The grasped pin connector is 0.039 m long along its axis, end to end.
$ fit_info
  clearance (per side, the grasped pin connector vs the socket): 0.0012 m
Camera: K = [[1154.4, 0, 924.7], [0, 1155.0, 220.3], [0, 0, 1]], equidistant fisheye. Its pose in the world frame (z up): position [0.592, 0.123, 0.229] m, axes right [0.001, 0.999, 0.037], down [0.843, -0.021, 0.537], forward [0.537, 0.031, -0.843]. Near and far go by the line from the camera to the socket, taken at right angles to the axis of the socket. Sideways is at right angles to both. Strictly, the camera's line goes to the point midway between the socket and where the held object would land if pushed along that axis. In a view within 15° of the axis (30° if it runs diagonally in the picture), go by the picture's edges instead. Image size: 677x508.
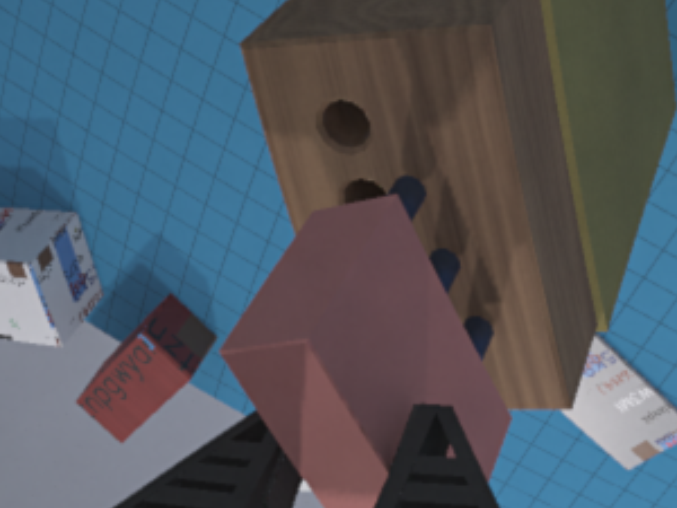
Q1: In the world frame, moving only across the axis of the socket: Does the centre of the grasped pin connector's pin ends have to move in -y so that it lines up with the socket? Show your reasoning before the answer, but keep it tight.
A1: Move right ≈ -13.8 mm, along [0.64, 0.77, 0.00]
Move away from the camera ≈ 0.1 mm, along [0.77, -0.64, 0.00]
y: -13.8 × 0.77 + 0.1 × -0.64 = -10.7 mm
Answer: Yes
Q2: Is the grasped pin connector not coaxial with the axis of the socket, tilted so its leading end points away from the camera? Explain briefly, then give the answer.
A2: Leading end at x=444, y=262
30 mm back along its center line: x=367, y=413
If it were straight, that would be at x=373, y=406
The difference has a component of 9.0 px away from the camera
At about 5.57 px/mm, that's 9.0 / 5.57 = 1.6 mm
Its rear end leans asin(1.6 / 30) = 3° that way, so its leading end points toward the camera
Answer: No
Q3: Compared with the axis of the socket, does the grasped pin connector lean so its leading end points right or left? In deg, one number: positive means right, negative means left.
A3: 0
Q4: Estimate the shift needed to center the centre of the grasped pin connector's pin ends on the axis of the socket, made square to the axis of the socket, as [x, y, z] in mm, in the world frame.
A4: [-8.7, -10.6, 0.0]
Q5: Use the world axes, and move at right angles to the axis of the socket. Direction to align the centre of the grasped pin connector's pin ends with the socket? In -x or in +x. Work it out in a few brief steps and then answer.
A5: Move right ≈ -13.8 mm, along [0.64, 0.77, 0.00]
Move away from the camera ≈ 0.1 mm, along [0.77, -0.64, 0.00]
x: -13.8 × 0.64 + 0.1 × 0.77 = -8.8 mm
Answer: -x
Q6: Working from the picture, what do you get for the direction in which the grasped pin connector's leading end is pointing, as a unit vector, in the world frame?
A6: [-0.04, 0.04, -1.00]
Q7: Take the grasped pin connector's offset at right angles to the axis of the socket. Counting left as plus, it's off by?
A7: -13.8 mm
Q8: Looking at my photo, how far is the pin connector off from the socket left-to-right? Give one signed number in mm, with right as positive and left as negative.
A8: +13.8 mm
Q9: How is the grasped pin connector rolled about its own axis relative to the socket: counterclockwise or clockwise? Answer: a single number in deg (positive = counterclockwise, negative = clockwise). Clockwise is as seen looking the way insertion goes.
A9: 11
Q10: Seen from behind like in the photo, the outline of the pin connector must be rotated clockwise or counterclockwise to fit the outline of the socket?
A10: clockwise
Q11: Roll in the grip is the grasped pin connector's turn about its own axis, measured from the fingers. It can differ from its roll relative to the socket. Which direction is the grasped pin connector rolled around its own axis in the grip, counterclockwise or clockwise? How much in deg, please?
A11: Counterclockwise, 11 deg
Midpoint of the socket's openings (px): x=365, y=204
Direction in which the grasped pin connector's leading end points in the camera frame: [0.00, -0.57, 0.82]
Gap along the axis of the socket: 1.5 mm
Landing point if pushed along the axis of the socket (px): x=448, y=256
